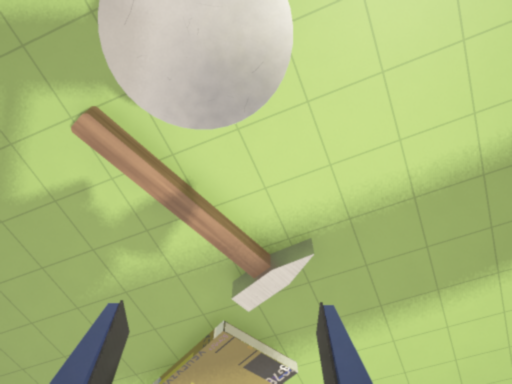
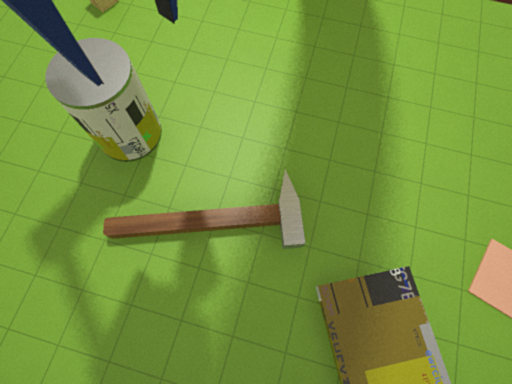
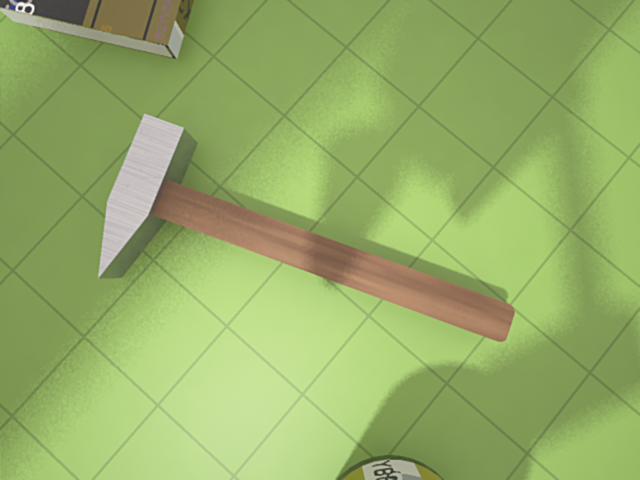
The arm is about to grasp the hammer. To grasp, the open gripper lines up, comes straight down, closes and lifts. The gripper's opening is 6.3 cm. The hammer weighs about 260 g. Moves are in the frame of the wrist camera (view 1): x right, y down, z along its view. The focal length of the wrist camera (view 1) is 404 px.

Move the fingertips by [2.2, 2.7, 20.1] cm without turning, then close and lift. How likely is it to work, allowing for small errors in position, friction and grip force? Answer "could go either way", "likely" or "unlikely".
likely

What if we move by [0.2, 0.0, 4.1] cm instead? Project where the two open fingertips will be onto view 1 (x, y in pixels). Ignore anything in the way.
[162, 287] and [308, 288]

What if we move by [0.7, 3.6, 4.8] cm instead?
[177, 363] and [317, 364]

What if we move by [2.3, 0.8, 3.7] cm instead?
[210, 308] and [359, 309]

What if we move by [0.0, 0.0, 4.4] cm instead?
[158, 285] and [302, 286]
